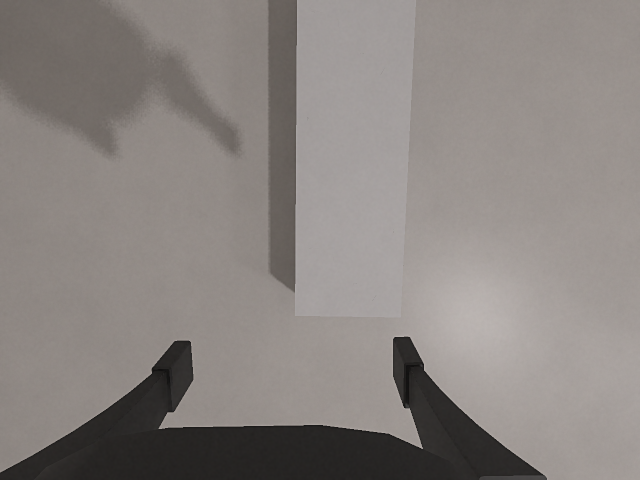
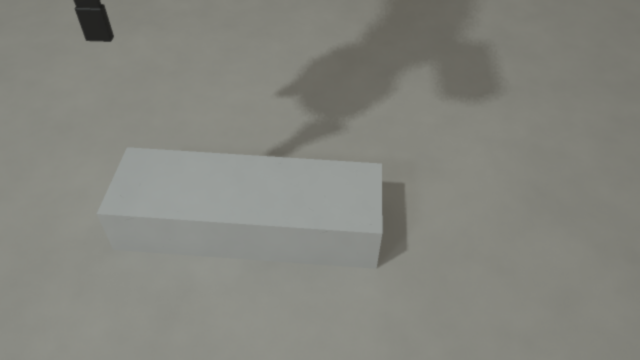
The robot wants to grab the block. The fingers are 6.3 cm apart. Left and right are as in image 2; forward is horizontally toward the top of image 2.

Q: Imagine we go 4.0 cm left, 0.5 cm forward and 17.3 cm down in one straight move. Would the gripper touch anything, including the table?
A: Yes
